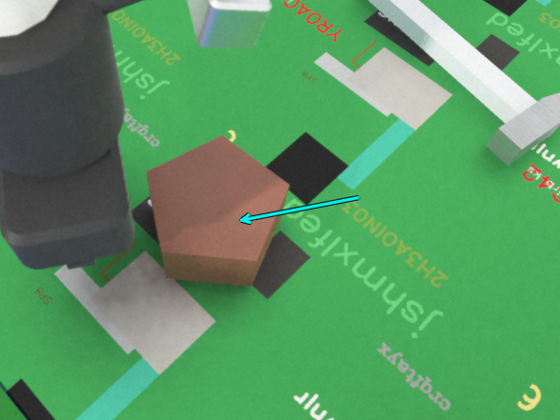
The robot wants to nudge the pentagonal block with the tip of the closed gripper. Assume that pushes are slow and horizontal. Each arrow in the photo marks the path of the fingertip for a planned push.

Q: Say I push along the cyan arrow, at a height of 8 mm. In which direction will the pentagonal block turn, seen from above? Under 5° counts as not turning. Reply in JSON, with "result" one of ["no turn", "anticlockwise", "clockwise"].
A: {"result": "no turn"}
